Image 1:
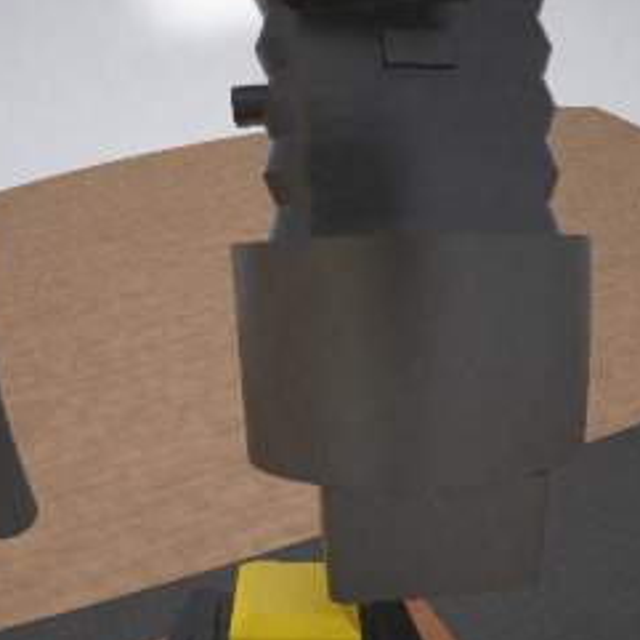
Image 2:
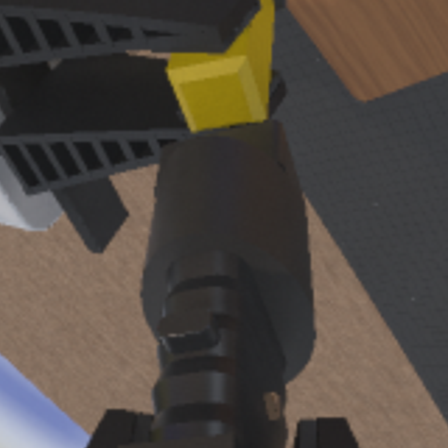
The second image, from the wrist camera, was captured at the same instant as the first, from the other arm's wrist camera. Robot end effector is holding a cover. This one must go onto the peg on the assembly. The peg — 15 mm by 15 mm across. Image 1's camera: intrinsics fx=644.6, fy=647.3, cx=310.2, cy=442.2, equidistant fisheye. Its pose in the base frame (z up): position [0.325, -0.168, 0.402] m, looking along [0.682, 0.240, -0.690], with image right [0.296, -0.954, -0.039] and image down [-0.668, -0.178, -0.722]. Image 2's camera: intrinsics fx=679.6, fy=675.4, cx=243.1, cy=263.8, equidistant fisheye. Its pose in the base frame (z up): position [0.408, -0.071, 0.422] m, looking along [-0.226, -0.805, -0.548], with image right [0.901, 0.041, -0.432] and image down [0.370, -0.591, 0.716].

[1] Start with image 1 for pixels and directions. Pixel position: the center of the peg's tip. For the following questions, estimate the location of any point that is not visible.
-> [295, 586]
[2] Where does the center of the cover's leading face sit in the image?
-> [420, 548]
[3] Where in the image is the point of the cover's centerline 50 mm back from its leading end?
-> [409, 101]
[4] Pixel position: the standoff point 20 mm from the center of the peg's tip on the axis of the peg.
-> [297, 432]
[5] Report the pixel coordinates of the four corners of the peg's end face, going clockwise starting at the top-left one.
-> [253, 561], [338, 562], [343, 614], [247, 613]
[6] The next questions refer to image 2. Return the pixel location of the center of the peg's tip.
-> [216, 101]
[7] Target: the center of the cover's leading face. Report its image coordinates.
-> [236, 178]
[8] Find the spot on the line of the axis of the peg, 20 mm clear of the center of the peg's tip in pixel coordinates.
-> [204, 175]
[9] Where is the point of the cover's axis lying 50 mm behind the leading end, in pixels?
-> [227, 401]
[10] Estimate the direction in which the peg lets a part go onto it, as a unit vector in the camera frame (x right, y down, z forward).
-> [0.07, -0.77, 0.64]
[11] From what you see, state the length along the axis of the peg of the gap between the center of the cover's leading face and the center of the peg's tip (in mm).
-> 5 mm
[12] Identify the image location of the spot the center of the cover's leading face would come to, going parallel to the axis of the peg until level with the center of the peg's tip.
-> [238, 160]
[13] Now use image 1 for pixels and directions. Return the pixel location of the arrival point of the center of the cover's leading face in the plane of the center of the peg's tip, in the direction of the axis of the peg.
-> [415, 586]
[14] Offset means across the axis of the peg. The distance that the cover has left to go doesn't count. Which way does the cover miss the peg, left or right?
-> right
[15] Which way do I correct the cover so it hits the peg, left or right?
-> left
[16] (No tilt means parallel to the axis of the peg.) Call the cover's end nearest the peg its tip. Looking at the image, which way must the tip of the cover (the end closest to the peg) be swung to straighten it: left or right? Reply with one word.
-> left
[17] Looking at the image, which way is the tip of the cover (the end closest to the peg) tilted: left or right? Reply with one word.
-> right
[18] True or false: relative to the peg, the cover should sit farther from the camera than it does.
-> False
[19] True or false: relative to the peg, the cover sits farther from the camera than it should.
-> True
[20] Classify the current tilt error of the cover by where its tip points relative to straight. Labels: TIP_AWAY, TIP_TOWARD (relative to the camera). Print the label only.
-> TIP_TOWARD
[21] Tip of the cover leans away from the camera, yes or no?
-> No
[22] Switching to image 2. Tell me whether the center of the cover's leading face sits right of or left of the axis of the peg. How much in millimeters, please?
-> right, 6 mm
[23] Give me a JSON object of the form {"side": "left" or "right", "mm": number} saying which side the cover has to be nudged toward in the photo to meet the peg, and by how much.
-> {"side": "left", "mm": 6}
